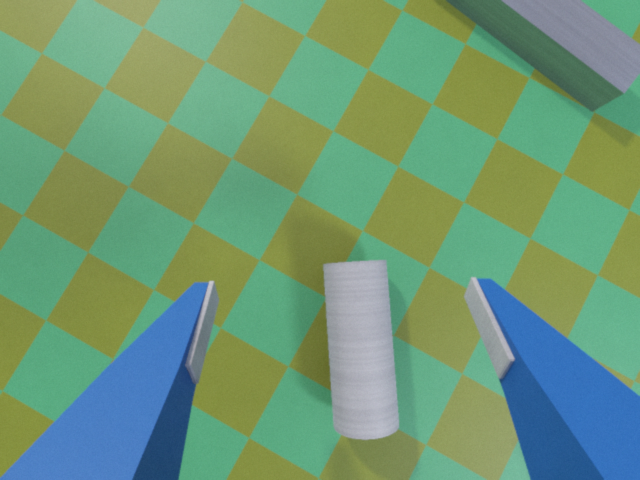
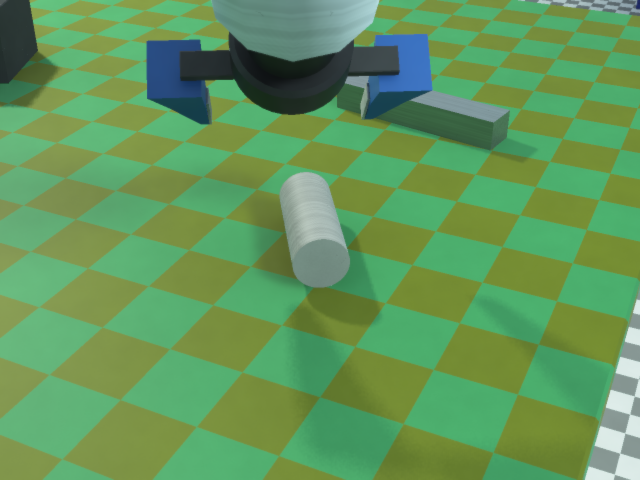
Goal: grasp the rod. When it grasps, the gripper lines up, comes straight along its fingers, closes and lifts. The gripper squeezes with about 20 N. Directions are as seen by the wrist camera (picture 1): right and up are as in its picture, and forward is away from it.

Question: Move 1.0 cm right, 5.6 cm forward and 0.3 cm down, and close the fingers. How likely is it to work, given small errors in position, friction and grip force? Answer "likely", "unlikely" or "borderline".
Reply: borderline
